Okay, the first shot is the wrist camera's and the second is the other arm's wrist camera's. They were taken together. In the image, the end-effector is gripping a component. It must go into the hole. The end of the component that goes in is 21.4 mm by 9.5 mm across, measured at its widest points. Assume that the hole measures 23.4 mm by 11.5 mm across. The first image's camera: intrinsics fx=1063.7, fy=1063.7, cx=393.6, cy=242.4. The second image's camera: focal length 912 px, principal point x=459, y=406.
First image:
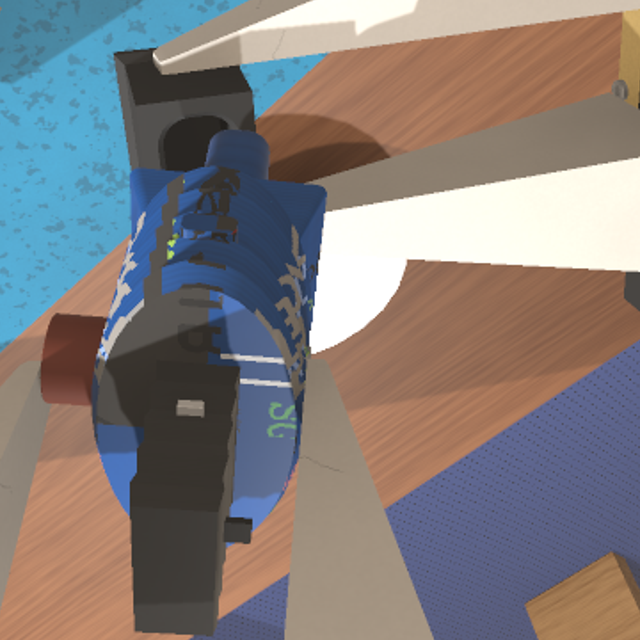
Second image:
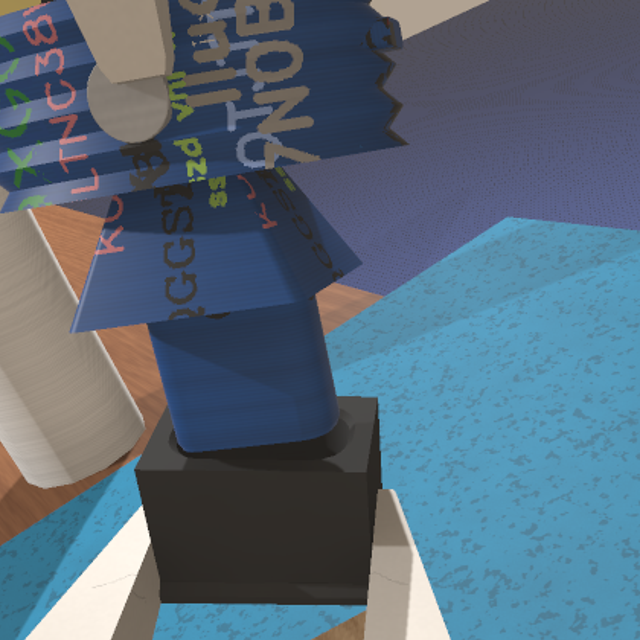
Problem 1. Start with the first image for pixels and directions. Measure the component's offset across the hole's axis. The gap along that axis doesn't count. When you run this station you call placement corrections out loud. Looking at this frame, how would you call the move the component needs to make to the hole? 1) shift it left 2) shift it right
1
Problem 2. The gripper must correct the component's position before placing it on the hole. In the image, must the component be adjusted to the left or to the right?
To the left
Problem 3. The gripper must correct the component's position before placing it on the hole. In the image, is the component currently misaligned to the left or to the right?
To the right
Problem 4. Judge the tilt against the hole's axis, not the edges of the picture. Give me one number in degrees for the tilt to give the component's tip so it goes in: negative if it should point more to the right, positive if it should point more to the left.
+18°
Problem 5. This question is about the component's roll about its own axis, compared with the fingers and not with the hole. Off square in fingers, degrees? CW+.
+7°
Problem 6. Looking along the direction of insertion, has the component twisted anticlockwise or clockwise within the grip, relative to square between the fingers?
clockwise
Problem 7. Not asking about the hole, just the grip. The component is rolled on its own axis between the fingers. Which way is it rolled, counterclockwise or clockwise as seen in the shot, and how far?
Clockwise, 7°
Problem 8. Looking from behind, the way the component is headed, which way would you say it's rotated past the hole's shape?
Clockwise.
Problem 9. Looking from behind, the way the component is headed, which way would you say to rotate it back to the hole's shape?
Counterclockwise.
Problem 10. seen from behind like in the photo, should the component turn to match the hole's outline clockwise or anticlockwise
anticlockwise
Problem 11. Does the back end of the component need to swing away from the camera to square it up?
No
